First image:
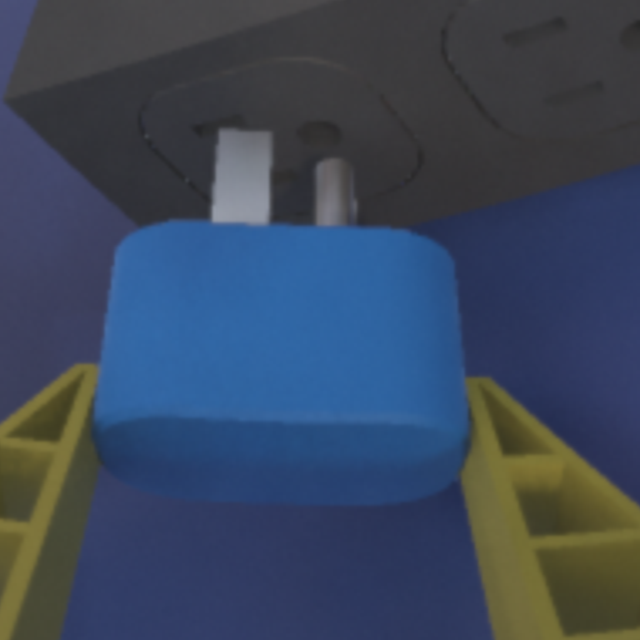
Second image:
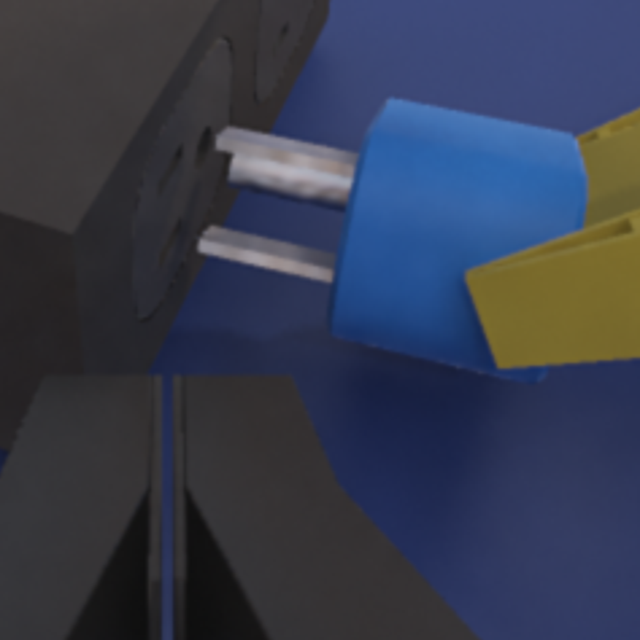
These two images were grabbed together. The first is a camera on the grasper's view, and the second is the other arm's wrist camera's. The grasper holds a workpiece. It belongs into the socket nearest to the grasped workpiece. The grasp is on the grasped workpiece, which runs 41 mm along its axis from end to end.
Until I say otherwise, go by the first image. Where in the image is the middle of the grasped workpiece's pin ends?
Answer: (287, 165)

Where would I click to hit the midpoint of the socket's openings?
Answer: (280, 145)

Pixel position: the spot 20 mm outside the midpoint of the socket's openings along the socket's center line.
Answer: (262, 278)

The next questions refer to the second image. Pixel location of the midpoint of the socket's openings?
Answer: (186, 178)

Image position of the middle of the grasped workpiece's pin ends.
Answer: (219, 178)

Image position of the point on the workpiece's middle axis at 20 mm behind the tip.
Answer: (380, 213)

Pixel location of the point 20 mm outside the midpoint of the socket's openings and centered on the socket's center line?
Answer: (342, 224)

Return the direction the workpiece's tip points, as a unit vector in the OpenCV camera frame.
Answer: [-0.96, -0.20, 0.22]

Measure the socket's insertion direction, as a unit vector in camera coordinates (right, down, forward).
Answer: [-0.93, -0.26, 0.28]

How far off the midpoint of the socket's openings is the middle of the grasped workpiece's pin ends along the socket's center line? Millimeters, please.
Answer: 3.8 mm

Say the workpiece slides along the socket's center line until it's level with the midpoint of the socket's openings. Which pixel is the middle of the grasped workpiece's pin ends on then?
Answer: (190, 170)

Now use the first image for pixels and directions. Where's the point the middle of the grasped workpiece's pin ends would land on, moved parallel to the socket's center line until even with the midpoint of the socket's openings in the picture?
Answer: (290, 141)

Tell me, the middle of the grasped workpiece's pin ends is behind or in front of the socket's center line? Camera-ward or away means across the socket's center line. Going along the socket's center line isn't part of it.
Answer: in front

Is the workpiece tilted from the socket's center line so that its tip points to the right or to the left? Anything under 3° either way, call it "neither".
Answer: left

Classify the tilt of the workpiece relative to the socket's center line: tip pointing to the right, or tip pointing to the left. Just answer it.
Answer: left

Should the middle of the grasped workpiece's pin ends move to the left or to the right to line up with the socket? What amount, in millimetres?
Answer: 1.2 mm left

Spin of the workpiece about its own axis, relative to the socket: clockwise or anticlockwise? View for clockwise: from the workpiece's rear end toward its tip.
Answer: clockwise

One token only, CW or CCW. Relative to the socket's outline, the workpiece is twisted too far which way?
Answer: CW

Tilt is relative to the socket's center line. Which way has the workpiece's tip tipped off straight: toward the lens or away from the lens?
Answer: Away from the lens, by 3°.

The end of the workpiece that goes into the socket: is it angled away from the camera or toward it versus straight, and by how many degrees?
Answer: Away from the camera, 3°
